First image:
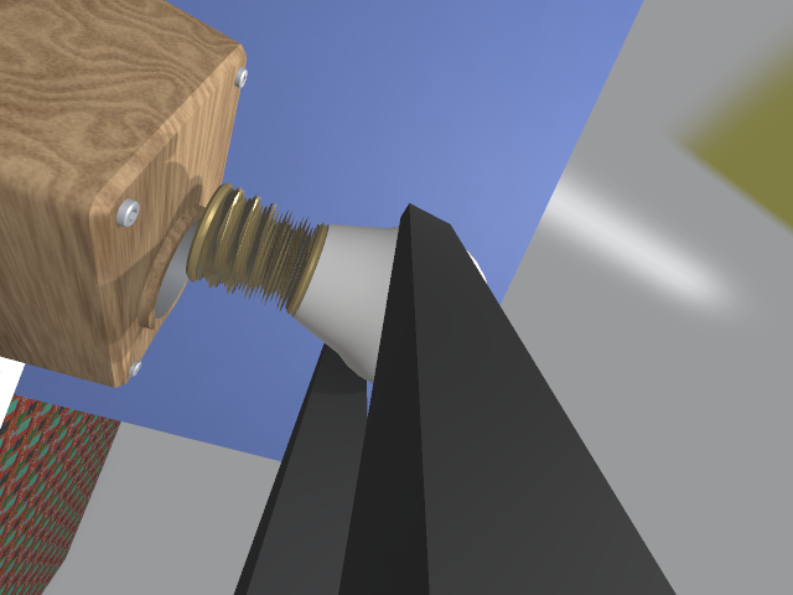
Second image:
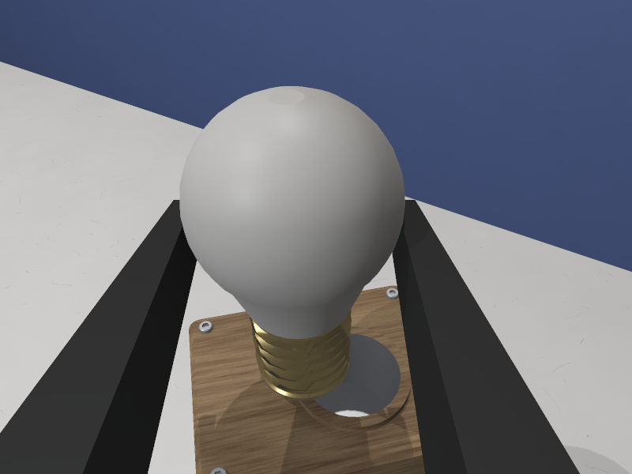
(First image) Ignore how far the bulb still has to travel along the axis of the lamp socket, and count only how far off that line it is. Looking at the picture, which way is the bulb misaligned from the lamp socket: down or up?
Up
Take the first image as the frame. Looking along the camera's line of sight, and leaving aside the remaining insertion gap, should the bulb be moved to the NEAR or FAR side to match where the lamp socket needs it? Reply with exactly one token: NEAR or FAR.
FAR
